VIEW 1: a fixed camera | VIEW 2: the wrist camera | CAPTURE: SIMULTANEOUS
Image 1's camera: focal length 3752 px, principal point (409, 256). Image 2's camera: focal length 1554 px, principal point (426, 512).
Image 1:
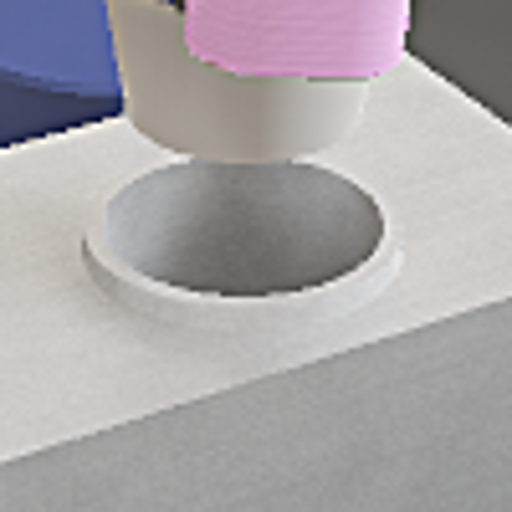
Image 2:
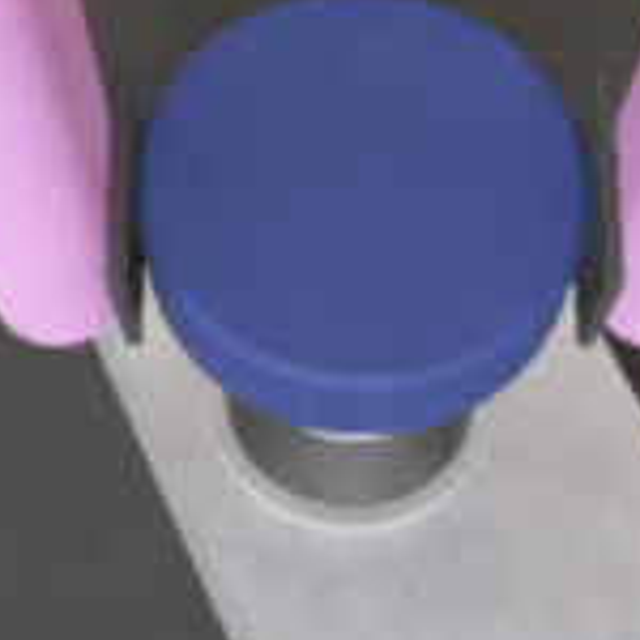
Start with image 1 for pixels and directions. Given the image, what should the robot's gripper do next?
It's lined up and straight, so slide it straight in.
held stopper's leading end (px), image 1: (244, 106)
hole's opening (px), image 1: (243, 223)
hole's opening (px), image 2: (351, 390)
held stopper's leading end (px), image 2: (354, 337)
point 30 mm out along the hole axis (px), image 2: (358, 279)
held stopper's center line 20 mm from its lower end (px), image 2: (359, 256)
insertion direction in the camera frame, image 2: [-0.07, 0.34, 0.94]
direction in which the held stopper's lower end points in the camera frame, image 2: [-0.07, 0.34, 0.94]
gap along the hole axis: 15 mm
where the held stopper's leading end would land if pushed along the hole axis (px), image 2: (351, 390)
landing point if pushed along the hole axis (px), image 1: (243, 223)
